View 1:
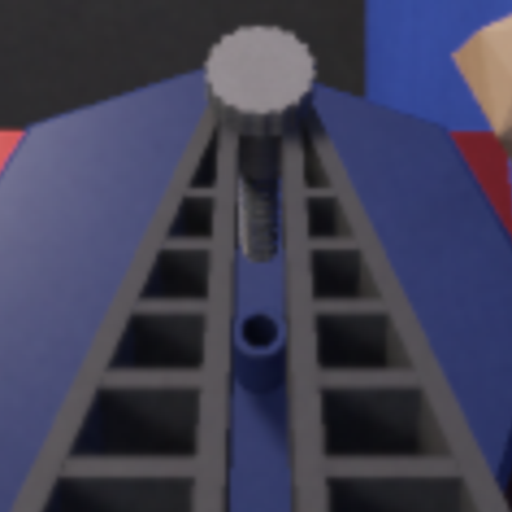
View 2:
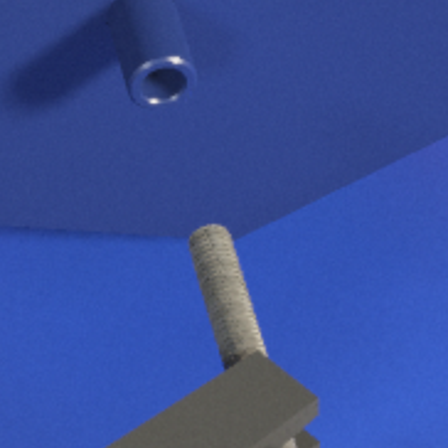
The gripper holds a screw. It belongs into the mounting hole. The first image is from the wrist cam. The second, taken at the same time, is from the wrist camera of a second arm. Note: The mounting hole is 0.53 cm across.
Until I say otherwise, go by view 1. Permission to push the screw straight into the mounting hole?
Yes. It's lined up and straight, so push it straight in.
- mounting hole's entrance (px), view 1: (260, 330)
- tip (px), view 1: (260, 248)
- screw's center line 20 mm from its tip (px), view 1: (260, 164)
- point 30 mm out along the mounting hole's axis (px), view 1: (260, 226)
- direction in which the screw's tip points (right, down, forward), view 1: [0.00, 0.57, 0.82]
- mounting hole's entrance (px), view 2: (163, 85)
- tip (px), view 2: (208, 238)
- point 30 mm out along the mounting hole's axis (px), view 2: (220, 273)
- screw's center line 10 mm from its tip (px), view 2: (228, 306)
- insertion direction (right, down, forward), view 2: [-0.24, -0.75, 0.62]
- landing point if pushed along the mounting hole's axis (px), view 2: (162, 86)
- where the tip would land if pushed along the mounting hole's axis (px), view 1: (260, 331)
